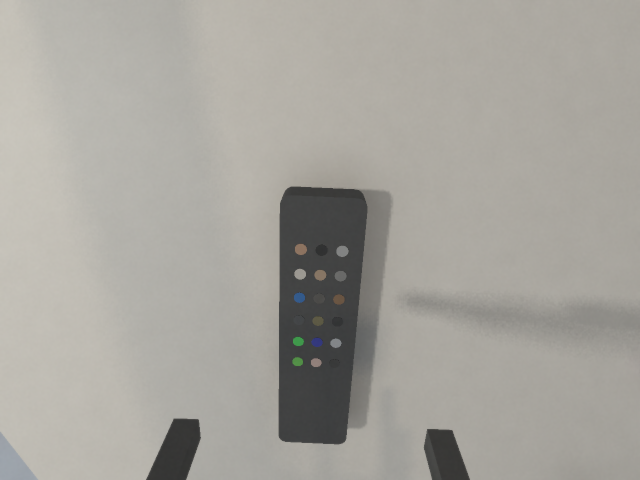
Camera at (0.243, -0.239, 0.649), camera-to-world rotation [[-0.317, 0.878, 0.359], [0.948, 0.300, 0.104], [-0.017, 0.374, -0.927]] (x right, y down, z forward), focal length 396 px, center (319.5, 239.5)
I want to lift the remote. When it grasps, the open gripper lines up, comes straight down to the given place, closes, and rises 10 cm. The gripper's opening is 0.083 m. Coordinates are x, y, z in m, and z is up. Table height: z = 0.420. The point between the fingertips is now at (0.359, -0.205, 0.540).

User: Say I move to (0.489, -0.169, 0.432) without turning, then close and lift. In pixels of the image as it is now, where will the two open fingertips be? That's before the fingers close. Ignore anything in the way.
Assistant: (253, 444) and (363, 449)

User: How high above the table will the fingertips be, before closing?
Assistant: 0.012 m

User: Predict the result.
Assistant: The fingers miss it, and close on air.

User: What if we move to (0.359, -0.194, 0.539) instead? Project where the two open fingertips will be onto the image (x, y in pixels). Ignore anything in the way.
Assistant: (228, 431) and (450, 441)

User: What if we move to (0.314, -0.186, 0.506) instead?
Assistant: (293, 294) and (493, 302)

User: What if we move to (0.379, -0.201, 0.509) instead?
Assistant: (220, 404) and (399, 411)

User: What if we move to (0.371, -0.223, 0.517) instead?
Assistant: (169, 391) and (362, 399)
